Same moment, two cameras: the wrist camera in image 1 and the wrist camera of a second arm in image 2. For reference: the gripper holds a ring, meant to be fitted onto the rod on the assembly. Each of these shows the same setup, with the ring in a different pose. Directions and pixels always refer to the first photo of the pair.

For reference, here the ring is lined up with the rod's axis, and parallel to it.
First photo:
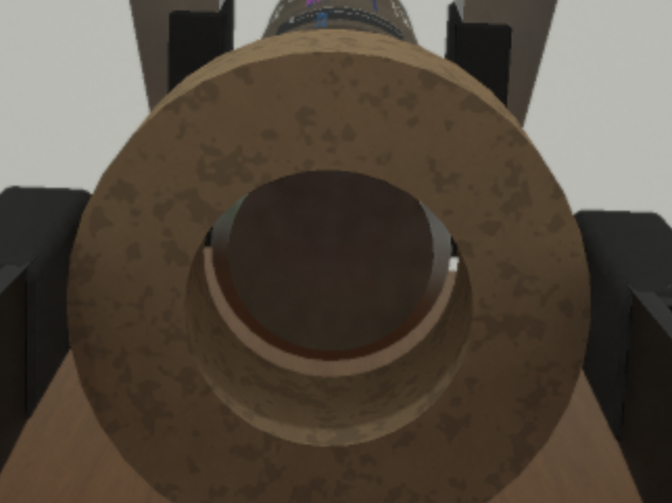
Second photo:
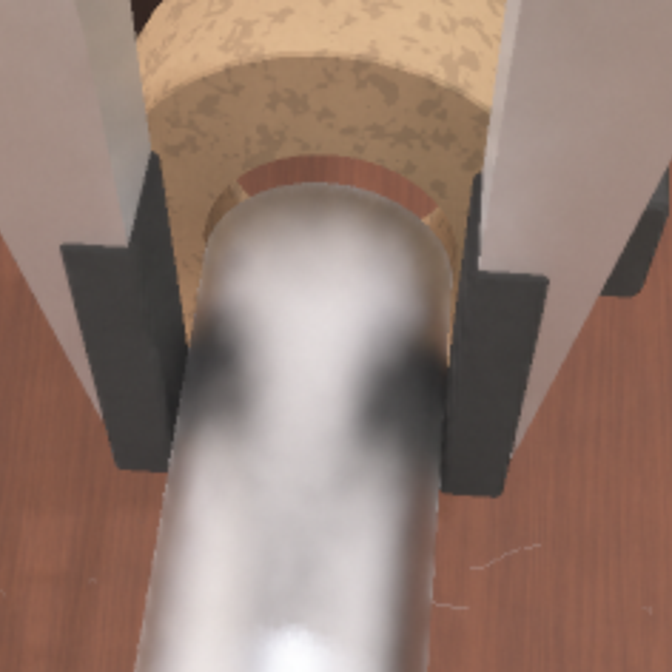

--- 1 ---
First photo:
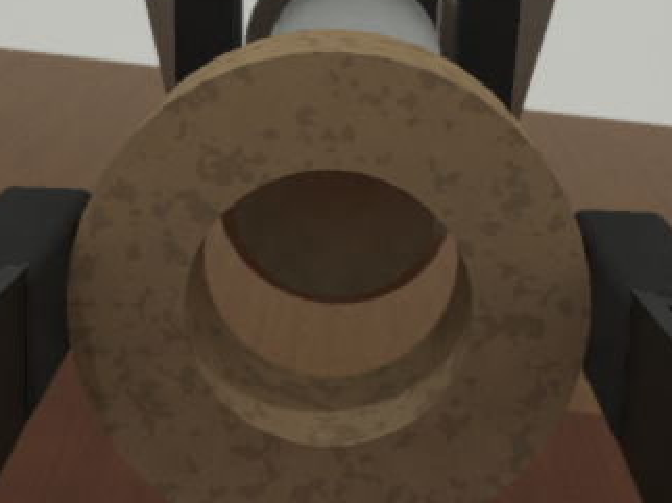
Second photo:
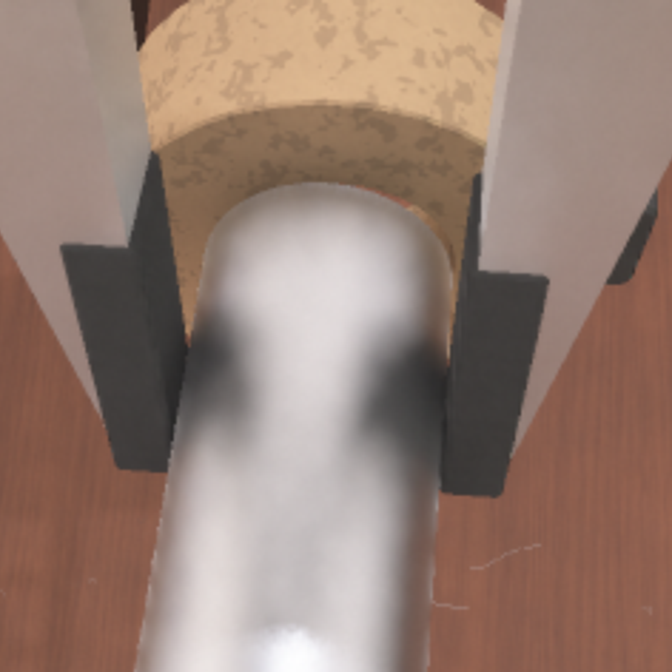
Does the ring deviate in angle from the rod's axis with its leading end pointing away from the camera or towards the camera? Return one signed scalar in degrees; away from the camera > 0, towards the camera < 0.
8
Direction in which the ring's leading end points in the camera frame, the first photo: [0.00, -0.14, 0.99]

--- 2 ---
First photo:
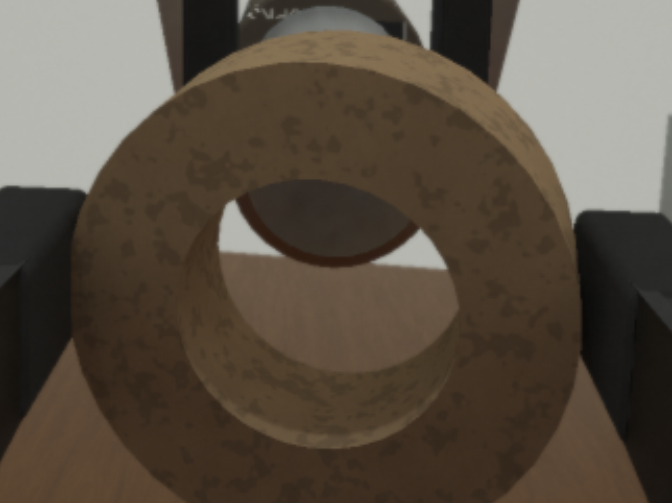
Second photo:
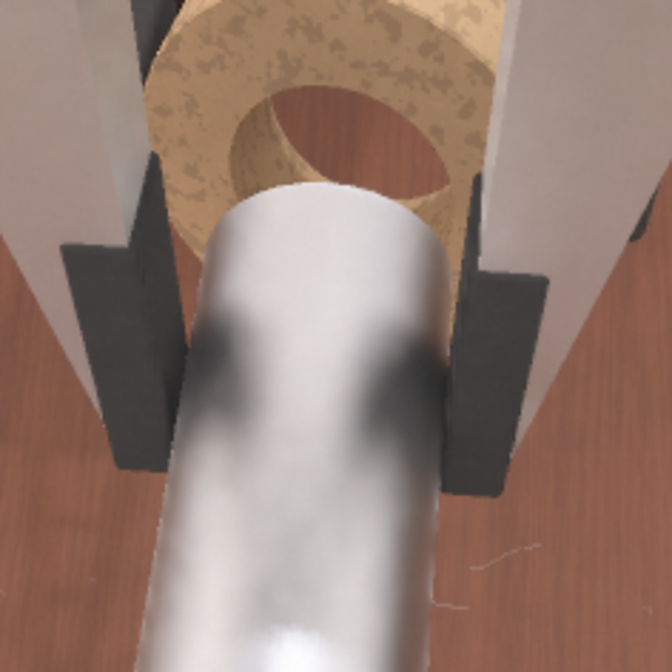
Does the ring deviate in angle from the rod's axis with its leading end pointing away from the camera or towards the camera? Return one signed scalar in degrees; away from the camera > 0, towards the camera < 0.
-2
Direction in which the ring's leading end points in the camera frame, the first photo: [0.16, -0.20, 0.97]

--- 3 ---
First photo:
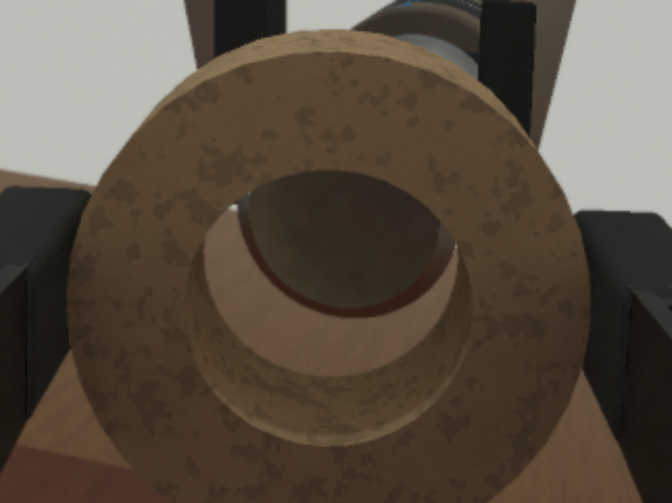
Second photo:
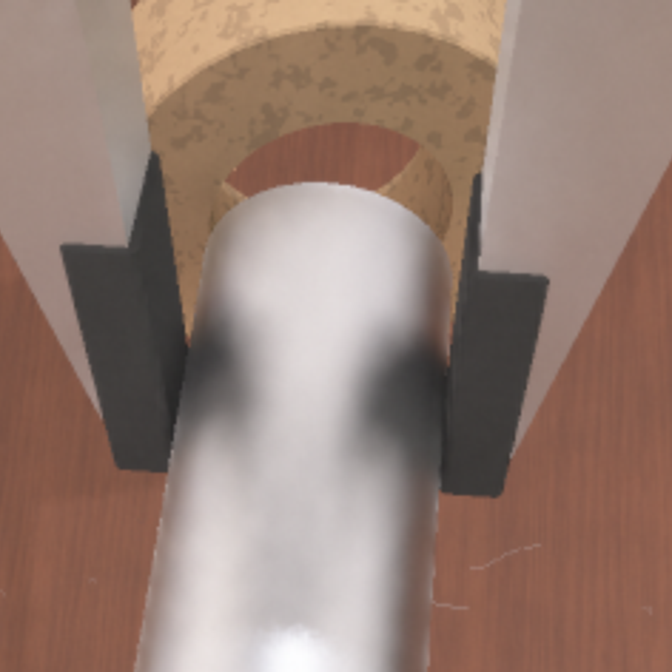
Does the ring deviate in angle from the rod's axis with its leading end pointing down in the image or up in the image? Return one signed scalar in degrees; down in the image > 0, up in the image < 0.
0
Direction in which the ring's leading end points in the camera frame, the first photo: [0.00, -0.14, 0.99]

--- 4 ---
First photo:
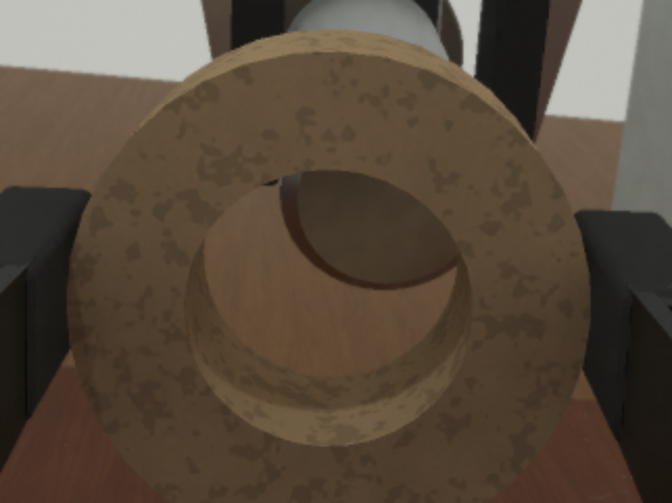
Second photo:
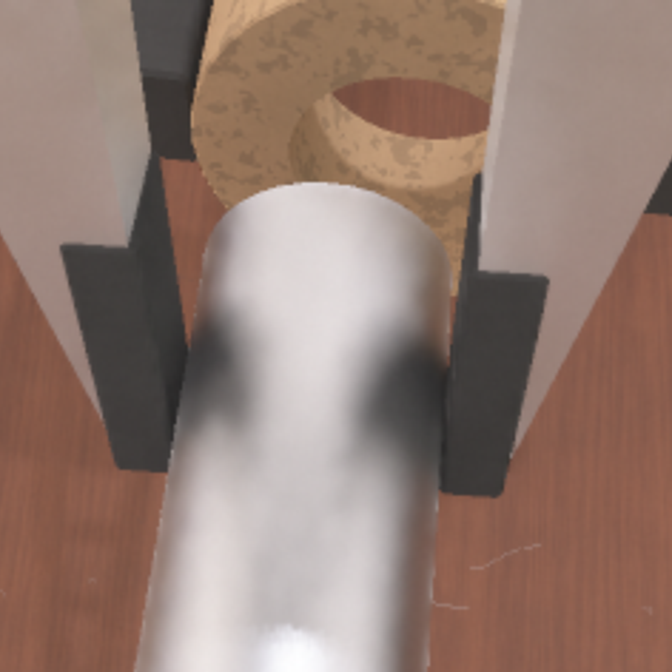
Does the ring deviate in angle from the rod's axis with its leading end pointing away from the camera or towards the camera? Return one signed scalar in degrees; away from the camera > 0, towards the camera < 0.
9
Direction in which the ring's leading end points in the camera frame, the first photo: [0.00, -0.14, 0.99]

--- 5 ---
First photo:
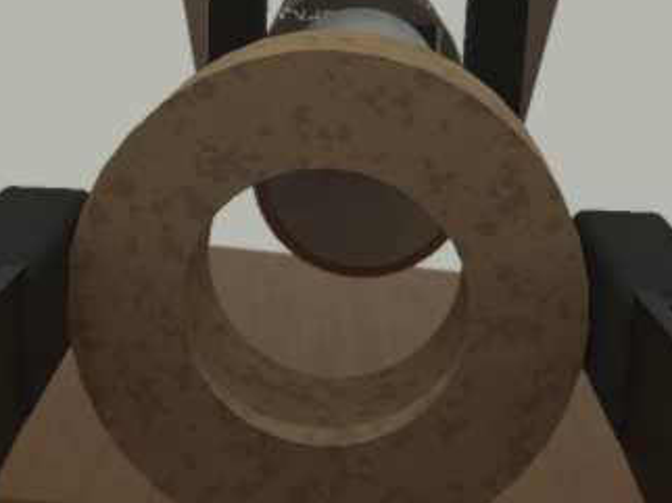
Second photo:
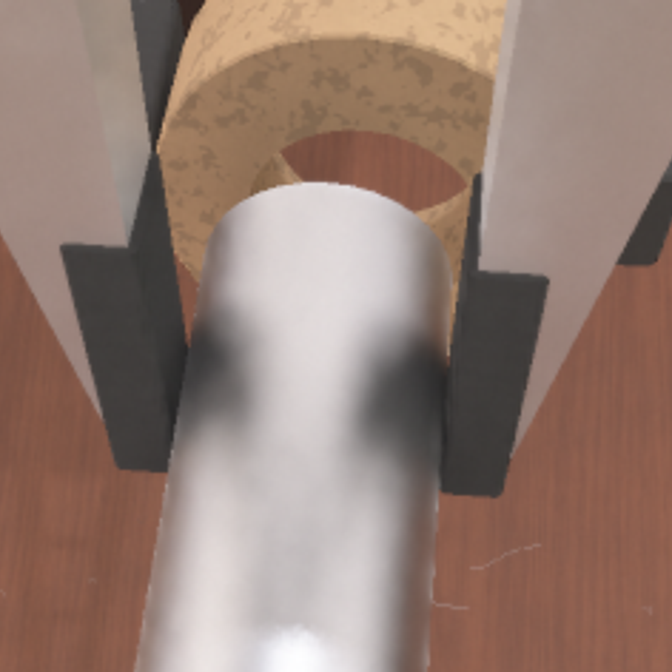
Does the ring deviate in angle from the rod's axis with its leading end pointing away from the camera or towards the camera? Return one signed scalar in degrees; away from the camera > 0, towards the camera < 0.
0
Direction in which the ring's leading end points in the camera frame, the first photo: [0.05, -0.13, 0.99]
